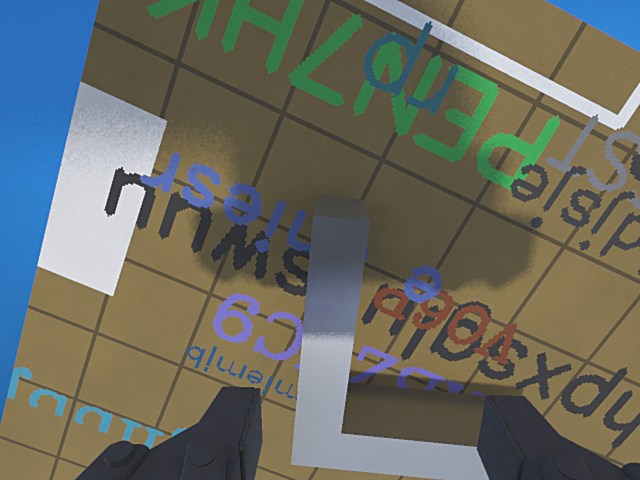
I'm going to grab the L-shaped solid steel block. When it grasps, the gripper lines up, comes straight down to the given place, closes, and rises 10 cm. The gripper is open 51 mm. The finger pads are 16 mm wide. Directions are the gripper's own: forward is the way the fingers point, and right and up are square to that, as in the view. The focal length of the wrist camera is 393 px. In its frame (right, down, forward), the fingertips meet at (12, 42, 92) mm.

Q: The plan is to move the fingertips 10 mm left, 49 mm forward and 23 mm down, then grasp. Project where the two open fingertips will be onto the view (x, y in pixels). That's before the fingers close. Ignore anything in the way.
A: (260, 368) and (398, 372)

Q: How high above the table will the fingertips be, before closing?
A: 8 mm

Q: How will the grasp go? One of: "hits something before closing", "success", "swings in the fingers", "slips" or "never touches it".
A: success
